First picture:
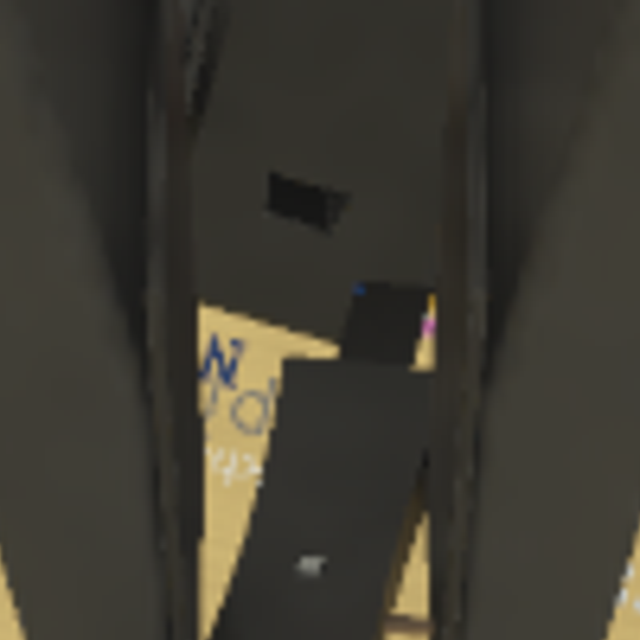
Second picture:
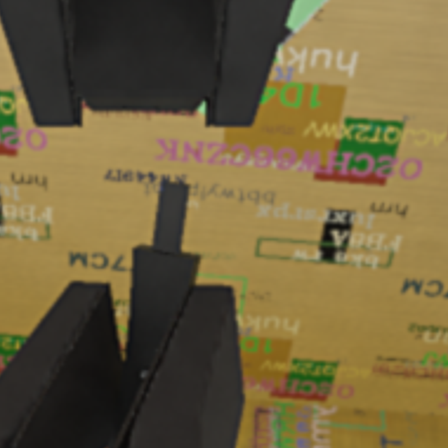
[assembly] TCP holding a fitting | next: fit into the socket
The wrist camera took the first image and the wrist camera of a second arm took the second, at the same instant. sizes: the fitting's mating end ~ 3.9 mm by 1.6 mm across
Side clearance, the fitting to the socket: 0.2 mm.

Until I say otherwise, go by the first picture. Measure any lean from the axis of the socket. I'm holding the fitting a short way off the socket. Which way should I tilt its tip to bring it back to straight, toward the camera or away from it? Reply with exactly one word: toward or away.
away
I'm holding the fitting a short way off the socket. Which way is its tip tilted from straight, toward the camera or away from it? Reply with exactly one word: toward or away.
toward
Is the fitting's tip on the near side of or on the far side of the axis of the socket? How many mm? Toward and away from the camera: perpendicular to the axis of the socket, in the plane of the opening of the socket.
Far side, 1 mm
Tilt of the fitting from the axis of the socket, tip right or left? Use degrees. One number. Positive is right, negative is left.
9.6
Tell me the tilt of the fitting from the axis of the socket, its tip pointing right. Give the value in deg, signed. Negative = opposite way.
9.6
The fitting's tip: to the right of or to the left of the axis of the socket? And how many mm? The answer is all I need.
Right, 5 mm
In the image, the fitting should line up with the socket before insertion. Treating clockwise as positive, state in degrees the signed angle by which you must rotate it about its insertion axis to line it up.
+17.2°
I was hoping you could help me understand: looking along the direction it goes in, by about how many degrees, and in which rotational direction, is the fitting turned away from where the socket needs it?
17.2° counterclockwise
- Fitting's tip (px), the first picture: (396, 297)
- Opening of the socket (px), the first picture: (304, 205)
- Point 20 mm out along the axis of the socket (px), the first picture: (301, 393)
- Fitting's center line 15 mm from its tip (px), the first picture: (347, 472)
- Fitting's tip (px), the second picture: (177, 182)
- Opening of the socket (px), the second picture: (140, 108)
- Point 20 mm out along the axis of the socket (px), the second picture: (140, 266)
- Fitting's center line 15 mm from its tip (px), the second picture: (160, 297)
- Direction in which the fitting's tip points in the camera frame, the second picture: [0.13, -0.96, -0.26]
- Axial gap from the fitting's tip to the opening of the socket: 9 mm
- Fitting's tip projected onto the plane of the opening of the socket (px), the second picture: (177, 107)
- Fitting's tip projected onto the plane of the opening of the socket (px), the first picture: (393, 214)
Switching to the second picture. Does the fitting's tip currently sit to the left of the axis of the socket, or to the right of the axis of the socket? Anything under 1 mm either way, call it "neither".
Right
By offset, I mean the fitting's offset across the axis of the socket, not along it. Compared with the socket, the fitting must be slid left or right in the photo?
Left
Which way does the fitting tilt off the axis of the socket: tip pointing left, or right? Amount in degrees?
Right, 7.6°
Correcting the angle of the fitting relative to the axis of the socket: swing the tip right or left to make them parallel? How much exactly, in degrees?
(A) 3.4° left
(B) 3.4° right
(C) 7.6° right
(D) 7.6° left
D
